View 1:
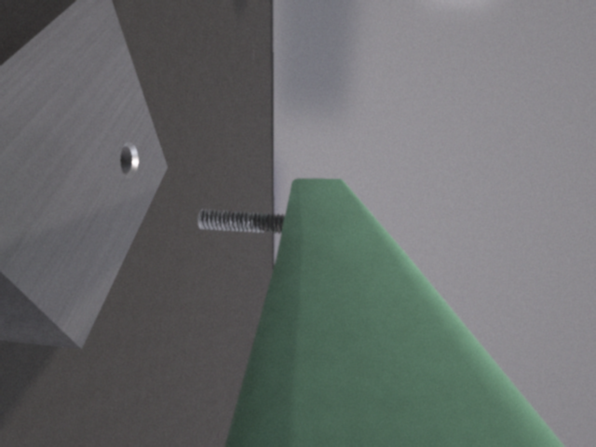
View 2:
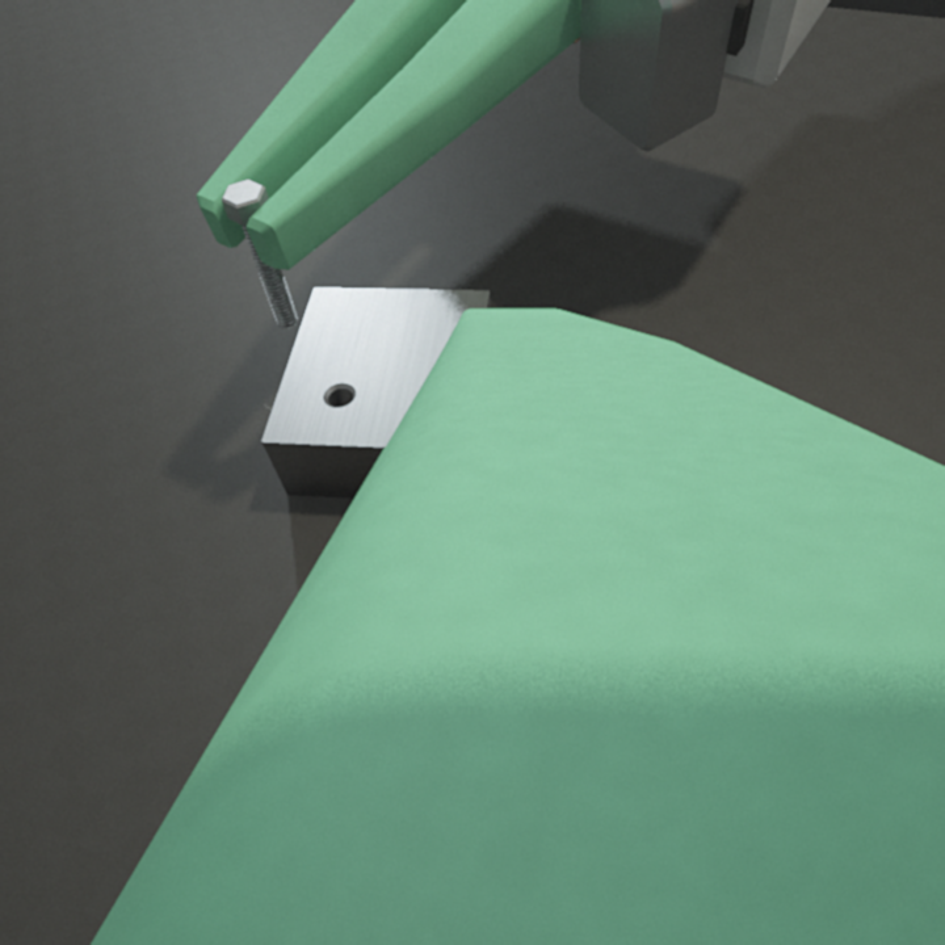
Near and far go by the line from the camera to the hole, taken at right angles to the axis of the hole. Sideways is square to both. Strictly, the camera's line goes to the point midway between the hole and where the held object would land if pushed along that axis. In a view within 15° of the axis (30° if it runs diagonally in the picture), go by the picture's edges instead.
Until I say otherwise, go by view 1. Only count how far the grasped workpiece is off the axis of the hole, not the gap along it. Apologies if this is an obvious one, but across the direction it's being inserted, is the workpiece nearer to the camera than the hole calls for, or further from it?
further
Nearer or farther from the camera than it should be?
farther
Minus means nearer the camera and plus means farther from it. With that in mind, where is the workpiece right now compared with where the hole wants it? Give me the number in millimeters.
+3 mm
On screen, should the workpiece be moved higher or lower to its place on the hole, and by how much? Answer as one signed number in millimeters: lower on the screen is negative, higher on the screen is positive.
+13 mm
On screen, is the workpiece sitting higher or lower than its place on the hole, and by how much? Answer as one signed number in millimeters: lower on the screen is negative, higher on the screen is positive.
-13 mm
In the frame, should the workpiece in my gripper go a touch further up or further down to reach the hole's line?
up
